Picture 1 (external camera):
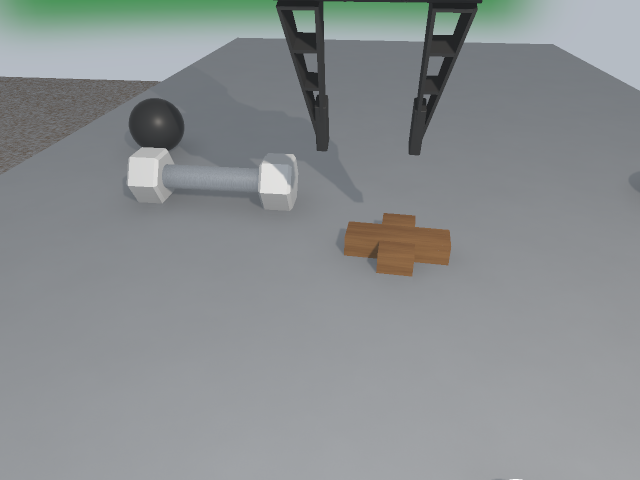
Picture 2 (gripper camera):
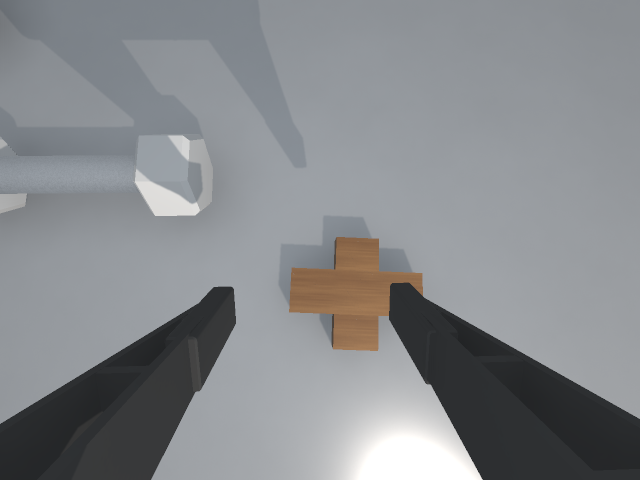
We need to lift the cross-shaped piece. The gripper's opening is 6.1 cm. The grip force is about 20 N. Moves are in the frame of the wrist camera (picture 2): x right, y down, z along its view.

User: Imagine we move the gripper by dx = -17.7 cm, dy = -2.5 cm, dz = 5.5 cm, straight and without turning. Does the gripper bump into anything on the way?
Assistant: No

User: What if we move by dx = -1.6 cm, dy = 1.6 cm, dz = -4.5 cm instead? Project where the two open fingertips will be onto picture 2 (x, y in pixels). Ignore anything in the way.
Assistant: [115, 410] and [365, 402]

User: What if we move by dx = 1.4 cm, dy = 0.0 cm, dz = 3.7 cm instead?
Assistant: [281, 290] and [399, 287]

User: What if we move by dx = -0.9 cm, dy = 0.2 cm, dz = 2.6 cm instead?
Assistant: [231, 297] and [357, 294]

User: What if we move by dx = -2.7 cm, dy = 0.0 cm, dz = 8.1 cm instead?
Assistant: [229, 279] and [321, 277]

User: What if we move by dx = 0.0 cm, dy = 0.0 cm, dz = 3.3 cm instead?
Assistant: [253, 291] and [374, 288]

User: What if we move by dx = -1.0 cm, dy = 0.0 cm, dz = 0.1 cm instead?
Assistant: [211, 304] and [363, 301]

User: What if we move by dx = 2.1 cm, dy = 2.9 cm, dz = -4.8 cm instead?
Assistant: [269, 474] and [524, 464]
